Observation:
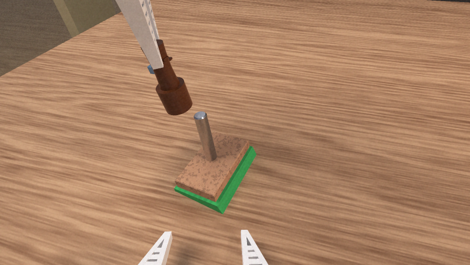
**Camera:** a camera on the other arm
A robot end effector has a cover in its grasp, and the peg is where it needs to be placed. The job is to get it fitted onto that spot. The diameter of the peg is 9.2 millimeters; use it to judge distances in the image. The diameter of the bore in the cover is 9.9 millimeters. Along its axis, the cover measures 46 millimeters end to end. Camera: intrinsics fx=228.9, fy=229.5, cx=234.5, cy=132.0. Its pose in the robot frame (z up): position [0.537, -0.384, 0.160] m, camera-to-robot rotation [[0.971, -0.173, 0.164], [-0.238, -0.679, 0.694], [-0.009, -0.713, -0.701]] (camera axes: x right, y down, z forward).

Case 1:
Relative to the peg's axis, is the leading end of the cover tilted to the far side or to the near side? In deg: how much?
2 deg to the far side
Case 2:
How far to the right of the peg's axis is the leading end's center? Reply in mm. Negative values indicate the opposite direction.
-11.9
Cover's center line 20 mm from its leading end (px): (168, 82)
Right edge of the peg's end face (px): (205, 113)
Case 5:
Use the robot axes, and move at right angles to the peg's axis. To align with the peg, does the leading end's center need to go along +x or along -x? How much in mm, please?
12.8 mm +x
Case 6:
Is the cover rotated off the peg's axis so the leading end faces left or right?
Right
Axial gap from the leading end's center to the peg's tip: 2.5 mm
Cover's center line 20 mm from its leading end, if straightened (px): (171, 81)
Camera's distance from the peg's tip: 16.0 cm
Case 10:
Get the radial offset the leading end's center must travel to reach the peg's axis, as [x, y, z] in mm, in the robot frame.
[12.8, -11.7, 2.1]
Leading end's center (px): (179, 106)
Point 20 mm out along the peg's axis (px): (193, 89)
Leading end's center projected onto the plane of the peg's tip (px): (180, 109)
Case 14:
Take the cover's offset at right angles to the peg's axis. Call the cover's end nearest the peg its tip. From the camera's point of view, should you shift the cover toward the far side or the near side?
The near side
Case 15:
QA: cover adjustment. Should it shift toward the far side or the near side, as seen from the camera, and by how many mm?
Near side, 12.8 mm
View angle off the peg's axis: 55 deg
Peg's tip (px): (199, 114)
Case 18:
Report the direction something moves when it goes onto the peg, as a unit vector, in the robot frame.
[0.09, -0.08, -0.99]
